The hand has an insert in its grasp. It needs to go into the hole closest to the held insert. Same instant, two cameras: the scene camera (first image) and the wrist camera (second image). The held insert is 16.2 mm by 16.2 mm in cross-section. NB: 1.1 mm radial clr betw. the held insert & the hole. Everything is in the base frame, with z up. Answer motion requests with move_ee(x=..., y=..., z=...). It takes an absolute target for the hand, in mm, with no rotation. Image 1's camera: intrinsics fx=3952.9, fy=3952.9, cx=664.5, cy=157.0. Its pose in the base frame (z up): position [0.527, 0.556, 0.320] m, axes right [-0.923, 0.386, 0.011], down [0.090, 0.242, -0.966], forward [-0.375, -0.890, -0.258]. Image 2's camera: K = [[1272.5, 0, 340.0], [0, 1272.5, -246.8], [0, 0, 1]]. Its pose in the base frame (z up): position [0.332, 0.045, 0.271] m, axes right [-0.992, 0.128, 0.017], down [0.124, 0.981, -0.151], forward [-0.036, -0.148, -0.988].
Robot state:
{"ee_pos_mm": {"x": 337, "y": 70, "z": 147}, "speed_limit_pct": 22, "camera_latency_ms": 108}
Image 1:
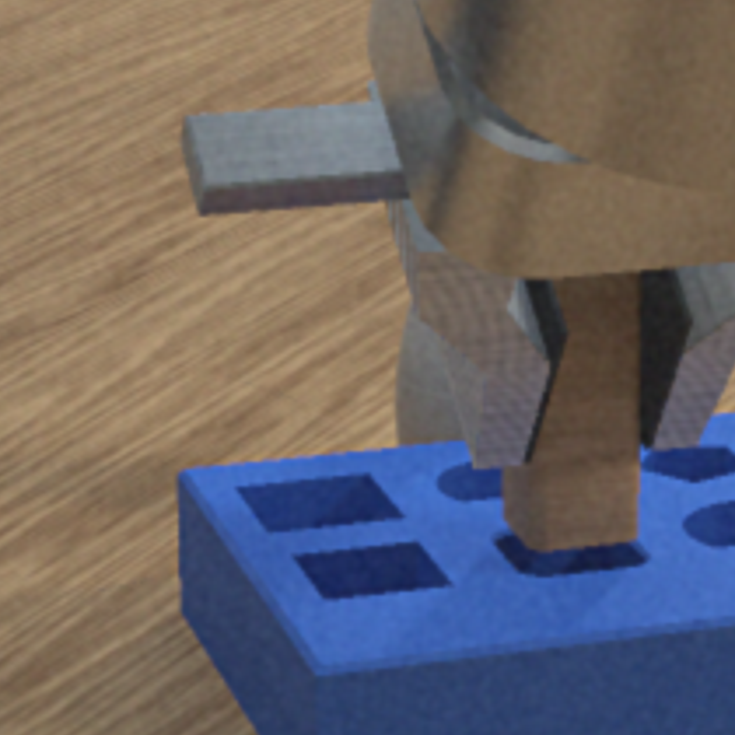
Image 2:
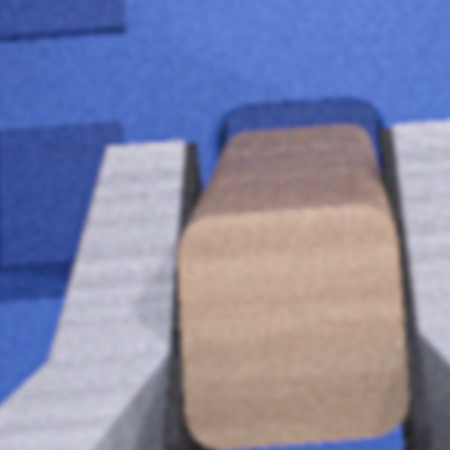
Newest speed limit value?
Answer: 22%
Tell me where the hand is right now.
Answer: {"x": 337, "y": 70, "z": 147}
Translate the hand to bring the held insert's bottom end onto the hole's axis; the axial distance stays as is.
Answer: move_ee(x=337, y=69, z=147)
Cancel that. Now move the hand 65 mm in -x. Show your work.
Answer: Now at {"x": 337, "y": 70, "z": 147}
Move by {"x": -65, "y": 0, "z": 0}
x: 337 - 65 = 272
y: 70 + 0 = 70
z: 147 + 0 = 147
Answer: move_ee(x=272, y=70, z=147)
